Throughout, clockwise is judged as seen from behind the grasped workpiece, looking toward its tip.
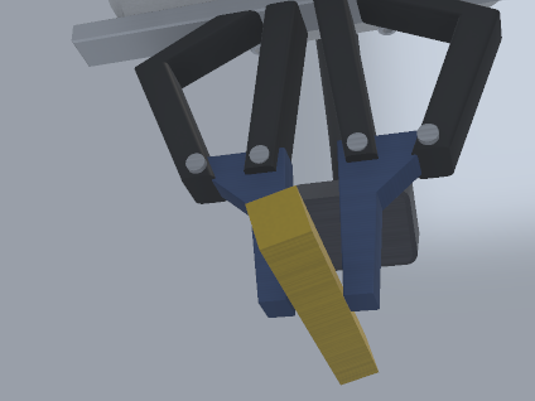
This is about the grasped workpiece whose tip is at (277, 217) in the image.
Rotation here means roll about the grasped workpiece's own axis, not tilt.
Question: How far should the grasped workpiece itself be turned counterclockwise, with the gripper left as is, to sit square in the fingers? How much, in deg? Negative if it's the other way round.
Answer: 16
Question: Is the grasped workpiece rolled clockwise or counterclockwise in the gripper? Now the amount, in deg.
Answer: Clockwise, 16 deg
